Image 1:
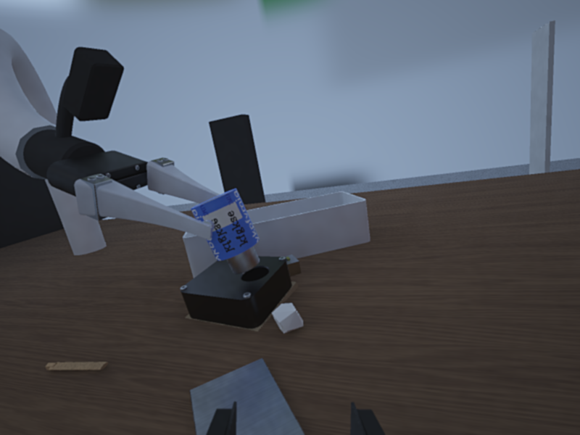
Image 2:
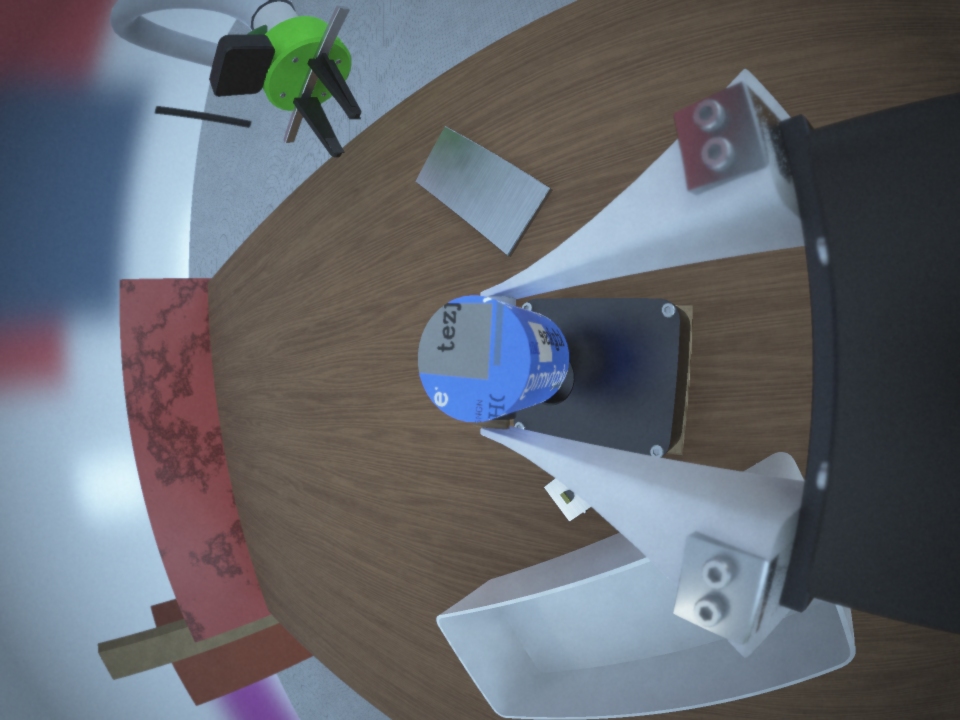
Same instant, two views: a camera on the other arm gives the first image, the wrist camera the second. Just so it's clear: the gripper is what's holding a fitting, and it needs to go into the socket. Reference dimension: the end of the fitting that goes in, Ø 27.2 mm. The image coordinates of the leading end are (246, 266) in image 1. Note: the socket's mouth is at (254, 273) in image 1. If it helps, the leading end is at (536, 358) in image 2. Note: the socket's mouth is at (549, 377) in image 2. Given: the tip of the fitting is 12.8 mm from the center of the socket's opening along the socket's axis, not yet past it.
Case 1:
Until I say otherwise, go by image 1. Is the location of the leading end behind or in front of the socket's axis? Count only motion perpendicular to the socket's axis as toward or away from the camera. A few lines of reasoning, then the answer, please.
Image 1: leading end at (246, 266), socket at (254, 273)
Image 2: leading end at (536, 358), socket at (549, 377)
Let g be the gap along the axis, d the offset away from image 1's camera, and s the offset to the right in image 1
s ≈ -5.8 mm
In image 1 it looks 8.0 mm out along the axis: 0.9 g + 0.44 d = 8.0
In image 2 it looks -9.8 mm across the axis (down is positive): 0.84 d + 0.54 s = -9.8
Solving: g = 12.8 mm, d = -7.9 mm
Answer: In front

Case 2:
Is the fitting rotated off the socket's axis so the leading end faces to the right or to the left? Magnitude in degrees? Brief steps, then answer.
Leading end at (246, 266)
50 mm back along its center line: (223, 218)
If it were straight, that would be at (232, 216)
The difference has a component of 9.3 px to the left
At about 1.14 px/mm, that's 9.3 / 1.14 = 8.2 mm
Its tail end leans asin(8.2 / 50) = 9° that way, so its leading end points to the right
Answer: Right, 9°

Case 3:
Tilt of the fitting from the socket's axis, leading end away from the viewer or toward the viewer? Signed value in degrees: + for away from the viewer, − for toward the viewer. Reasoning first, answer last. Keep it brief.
If it were straight, the fitting would be seen about 65° from end-on
It's seen about 74° from end-on
Its tail end leans 74 - 65 = 9° away from the viewer, so its leading end points toward the viewer
Answer: -9
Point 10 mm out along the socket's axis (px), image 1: (252, 264)
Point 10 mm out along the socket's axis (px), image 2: (539, 378)
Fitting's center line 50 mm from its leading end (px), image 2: (494, 358)
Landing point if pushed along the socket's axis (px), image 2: (549, 358)
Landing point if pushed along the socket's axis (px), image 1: (250, 278)

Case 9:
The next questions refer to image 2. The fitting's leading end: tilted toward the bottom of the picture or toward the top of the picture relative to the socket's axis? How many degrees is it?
Up, 1°

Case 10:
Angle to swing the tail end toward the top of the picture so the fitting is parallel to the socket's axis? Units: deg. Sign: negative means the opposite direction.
1
